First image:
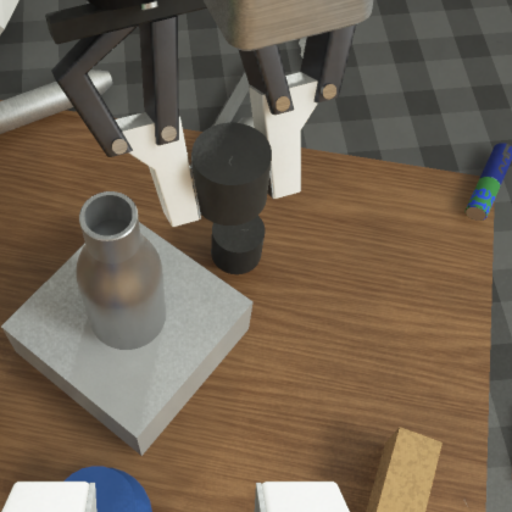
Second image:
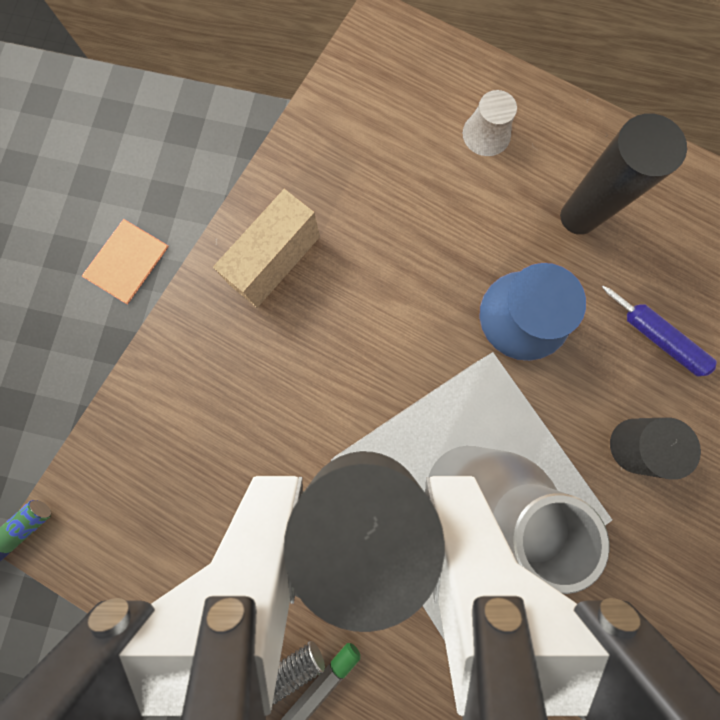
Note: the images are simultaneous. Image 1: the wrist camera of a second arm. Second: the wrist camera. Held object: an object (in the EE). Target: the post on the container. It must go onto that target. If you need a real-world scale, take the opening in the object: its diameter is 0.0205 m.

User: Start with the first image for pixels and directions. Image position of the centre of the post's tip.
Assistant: (108, 215)

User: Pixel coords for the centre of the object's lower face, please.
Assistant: (229, 195)

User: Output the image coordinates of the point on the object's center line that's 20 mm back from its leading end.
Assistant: (231, 156)

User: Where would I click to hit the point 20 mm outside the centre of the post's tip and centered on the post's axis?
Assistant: (101, 179)

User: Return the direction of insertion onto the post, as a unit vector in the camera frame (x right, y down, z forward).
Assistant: [0.02, 0.45, 0.89]

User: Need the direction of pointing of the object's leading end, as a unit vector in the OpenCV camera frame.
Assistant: [0.04, 0.48, 0.87]

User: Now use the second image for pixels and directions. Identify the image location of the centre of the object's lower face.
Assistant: (364, 512)

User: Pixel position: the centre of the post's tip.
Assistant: (562, 543)

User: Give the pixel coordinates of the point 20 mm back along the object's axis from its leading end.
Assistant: (364, 543)

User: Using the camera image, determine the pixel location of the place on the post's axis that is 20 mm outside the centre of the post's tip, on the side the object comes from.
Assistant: (619, 576)

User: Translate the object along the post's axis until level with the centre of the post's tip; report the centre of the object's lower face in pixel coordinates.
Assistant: (364, 511)

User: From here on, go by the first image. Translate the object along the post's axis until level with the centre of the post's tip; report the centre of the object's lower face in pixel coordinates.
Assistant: (229, 198)

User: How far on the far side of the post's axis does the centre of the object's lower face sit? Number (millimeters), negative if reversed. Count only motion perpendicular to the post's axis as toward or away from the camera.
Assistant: 3.9

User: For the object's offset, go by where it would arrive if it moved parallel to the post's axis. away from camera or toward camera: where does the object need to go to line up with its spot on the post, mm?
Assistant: toward camera, 3.9 mm

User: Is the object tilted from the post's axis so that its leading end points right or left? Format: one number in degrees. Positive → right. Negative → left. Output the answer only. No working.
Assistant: 1

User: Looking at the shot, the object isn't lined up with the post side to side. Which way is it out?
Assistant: Right

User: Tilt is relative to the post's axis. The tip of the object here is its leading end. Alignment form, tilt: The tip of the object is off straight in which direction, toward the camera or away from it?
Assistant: The tip is off straight by 2° toward the camera.

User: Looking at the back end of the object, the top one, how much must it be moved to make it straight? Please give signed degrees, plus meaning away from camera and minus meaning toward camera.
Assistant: -2°

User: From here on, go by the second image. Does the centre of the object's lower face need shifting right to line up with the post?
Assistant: yes

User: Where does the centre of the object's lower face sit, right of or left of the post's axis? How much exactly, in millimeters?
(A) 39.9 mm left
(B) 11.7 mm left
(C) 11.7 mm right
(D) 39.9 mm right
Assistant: A
